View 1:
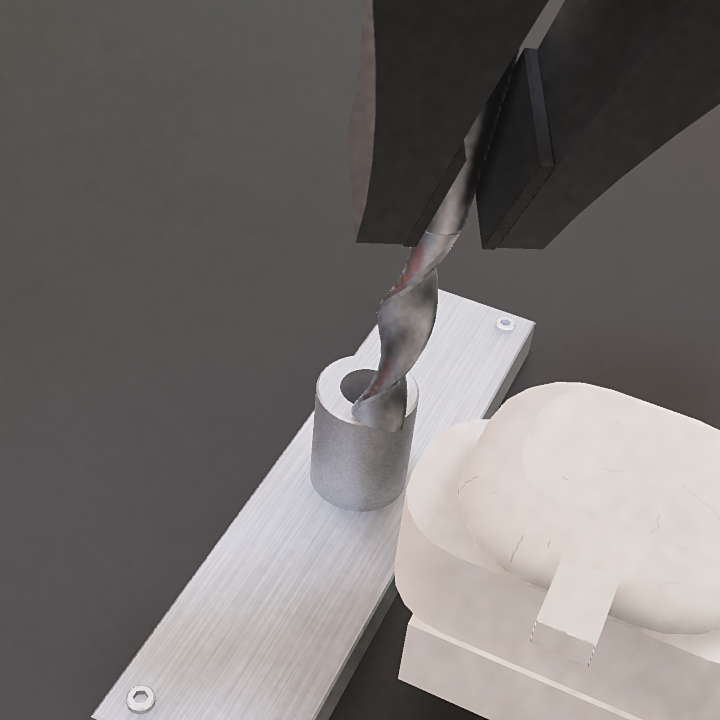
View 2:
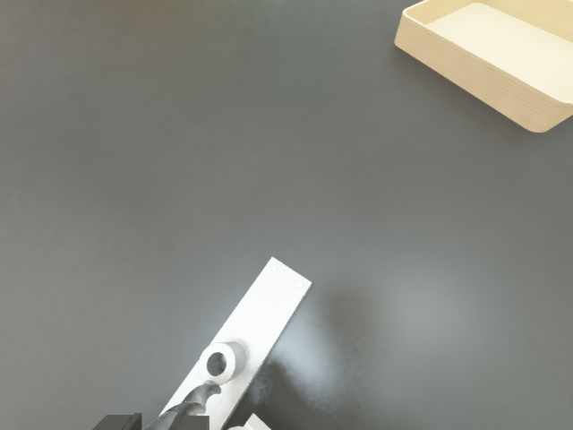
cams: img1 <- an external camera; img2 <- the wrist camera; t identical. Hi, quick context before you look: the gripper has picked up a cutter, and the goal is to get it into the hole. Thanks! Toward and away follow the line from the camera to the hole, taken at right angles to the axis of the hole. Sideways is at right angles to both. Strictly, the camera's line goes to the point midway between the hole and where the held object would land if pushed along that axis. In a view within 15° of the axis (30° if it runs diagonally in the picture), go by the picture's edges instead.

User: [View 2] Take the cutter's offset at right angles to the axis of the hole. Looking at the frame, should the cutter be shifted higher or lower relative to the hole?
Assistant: Higher

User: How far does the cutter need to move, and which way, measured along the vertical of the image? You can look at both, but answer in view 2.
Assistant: 8.3 mm toward the top

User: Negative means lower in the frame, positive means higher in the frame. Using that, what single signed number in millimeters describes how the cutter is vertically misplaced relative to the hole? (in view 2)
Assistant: -8.3 mm

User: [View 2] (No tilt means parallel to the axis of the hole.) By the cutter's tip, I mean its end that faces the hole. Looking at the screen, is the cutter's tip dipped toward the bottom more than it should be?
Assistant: No

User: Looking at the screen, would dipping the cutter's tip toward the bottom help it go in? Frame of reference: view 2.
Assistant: Yes

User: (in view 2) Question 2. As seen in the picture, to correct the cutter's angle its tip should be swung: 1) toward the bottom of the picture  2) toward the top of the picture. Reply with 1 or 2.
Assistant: 1

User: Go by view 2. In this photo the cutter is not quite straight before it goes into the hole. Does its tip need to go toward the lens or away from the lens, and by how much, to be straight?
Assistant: Toward the lens, 3°

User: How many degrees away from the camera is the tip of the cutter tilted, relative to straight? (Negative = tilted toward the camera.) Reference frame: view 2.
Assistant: 3°

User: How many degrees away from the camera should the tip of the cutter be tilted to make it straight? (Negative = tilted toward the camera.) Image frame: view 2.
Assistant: -3°
